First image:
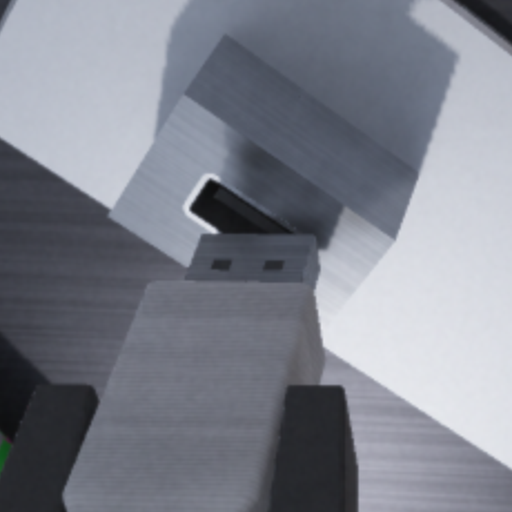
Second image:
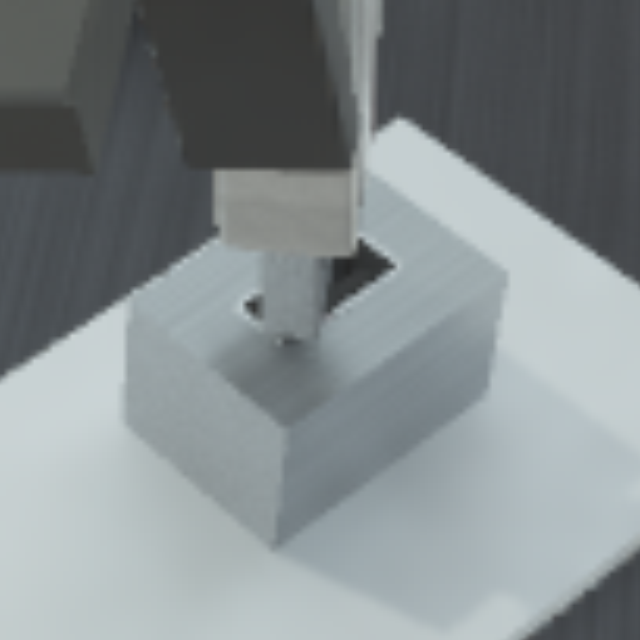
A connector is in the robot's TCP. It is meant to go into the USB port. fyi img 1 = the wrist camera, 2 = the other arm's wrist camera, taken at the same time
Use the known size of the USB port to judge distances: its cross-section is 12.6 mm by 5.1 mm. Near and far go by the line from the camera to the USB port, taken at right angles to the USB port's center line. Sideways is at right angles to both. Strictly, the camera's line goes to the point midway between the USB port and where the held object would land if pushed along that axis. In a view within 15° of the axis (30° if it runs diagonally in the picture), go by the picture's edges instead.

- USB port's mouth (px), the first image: (251, 228)
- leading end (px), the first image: (261, 251)
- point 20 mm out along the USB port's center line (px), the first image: (196, 334)
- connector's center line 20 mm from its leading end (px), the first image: (222, 372)
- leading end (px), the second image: (299, 280)
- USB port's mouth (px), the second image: (319, 286)
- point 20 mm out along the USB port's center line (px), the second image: (340, 105)
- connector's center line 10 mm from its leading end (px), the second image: (299, 195)
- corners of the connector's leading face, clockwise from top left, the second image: (281, 221), (337, 226), (319, 341), (261, 335)
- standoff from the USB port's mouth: 1.9 mm
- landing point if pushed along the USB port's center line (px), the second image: (297, 296)
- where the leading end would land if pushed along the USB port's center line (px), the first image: (266, 241)

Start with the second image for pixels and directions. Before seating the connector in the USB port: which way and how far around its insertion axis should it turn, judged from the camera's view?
clockwise 37.6°

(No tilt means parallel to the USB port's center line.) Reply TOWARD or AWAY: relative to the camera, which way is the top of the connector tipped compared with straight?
TOWARD

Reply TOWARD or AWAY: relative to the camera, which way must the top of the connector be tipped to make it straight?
AWAY

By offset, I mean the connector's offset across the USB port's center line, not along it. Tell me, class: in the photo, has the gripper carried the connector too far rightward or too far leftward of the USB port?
It has carried it too far leftward.

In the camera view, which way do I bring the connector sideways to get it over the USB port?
To the right

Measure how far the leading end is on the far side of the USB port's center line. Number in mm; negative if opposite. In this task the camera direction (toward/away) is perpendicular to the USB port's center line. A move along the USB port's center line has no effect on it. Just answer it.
-1.4

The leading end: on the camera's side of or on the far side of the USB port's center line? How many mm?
1.4 mm to the camera's side
